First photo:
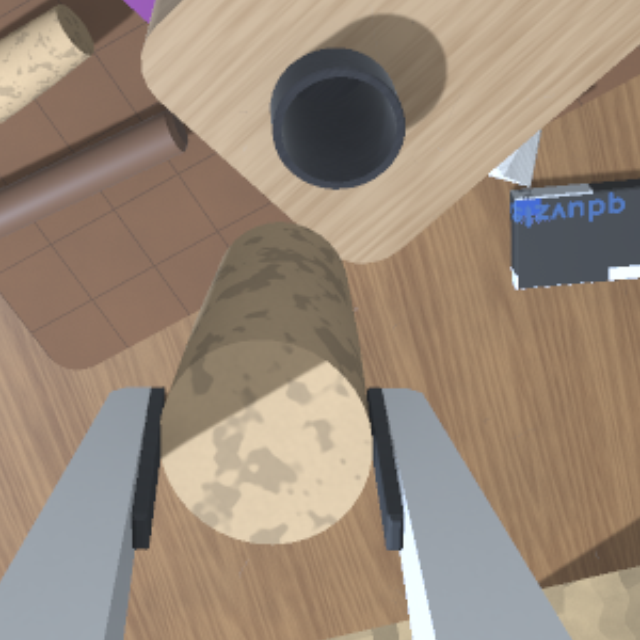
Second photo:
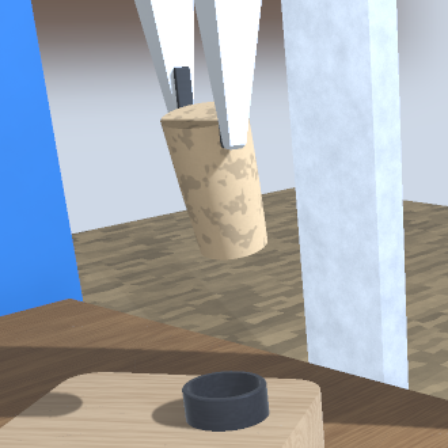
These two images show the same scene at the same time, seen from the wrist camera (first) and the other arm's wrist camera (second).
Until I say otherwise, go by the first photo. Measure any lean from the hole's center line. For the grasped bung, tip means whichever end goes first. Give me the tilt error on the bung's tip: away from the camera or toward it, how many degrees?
Away from the camera, 11°
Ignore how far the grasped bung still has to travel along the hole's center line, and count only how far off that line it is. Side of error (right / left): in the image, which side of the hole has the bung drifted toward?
Left
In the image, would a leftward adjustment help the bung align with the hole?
No
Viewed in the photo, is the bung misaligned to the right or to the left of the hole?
Left
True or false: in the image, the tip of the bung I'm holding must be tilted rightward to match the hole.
False
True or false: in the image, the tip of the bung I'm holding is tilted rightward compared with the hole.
True
